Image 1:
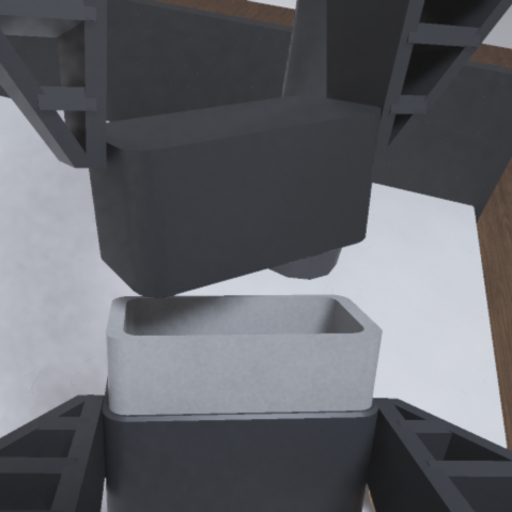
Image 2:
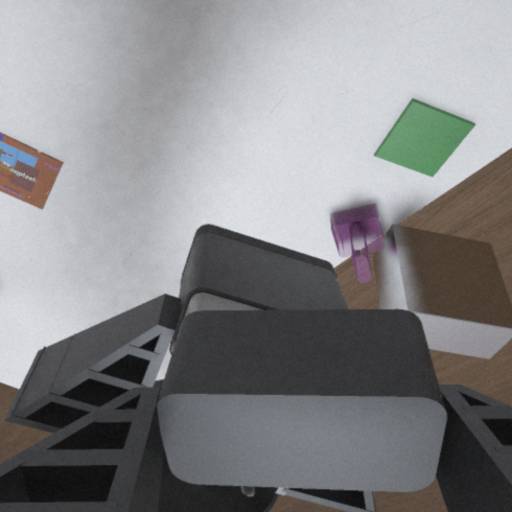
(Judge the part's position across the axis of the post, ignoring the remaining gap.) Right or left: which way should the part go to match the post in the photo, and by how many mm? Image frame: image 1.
Right, 1 mm
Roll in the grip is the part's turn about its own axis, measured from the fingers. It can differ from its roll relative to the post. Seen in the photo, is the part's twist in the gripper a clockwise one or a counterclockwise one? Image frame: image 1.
It's a counterclockwise twist.
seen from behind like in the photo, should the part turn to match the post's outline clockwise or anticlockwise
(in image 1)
clockwise
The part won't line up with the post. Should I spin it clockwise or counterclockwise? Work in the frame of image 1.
Spin it 24° clockwise.
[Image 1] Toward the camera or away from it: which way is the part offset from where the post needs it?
Away
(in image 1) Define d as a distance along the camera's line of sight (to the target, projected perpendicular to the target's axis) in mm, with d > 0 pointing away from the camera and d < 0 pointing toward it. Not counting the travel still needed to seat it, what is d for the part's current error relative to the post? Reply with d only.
14
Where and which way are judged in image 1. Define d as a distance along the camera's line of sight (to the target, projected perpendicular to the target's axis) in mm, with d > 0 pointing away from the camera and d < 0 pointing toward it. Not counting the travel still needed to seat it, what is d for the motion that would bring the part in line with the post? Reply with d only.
-14
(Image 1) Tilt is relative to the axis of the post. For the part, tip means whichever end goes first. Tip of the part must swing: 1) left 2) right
1
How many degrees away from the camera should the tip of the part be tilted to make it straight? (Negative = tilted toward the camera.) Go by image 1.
-9°
